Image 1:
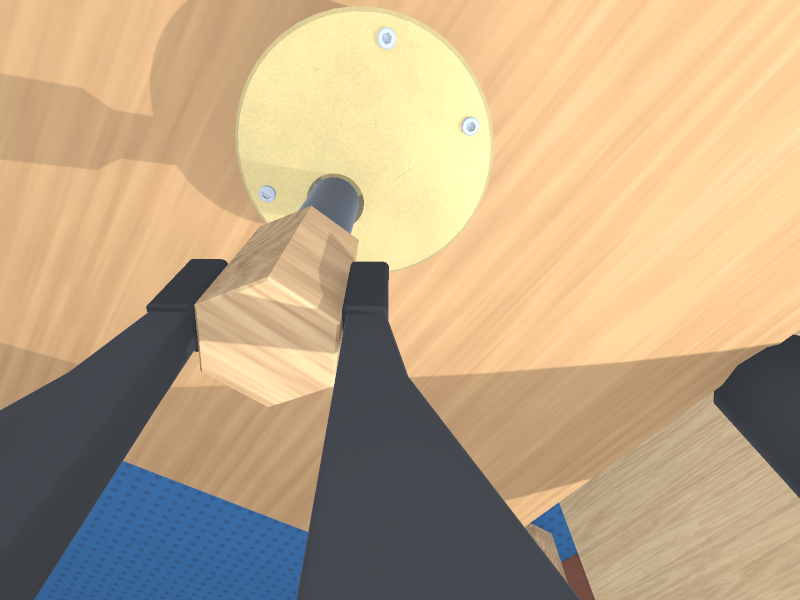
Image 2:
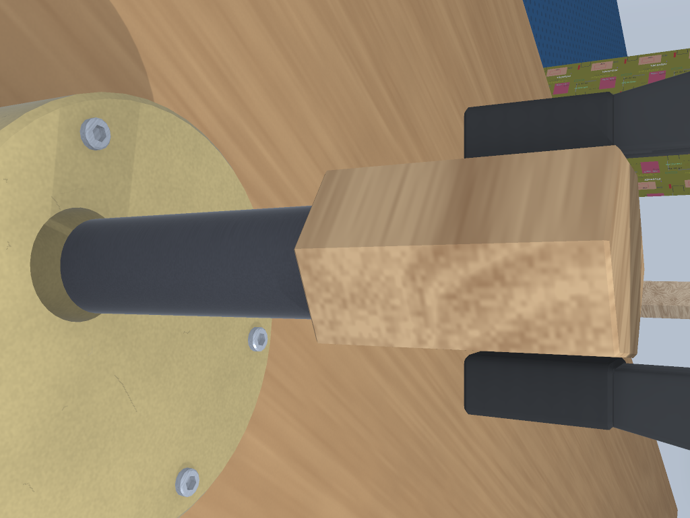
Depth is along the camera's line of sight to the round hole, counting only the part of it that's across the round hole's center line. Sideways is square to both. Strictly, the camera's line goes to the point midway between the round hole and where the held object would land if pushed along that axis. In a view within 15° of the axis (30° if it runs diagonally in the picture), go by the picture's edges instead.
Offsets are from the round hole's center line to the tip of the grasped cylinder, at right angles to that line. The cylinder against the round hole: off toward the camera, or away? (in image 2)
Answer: away

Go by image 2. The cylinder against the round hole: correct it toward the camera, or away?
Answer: toward the camera

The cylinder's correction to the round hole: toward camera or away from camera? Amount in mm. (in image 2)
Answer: Toward camera, 1 mm.
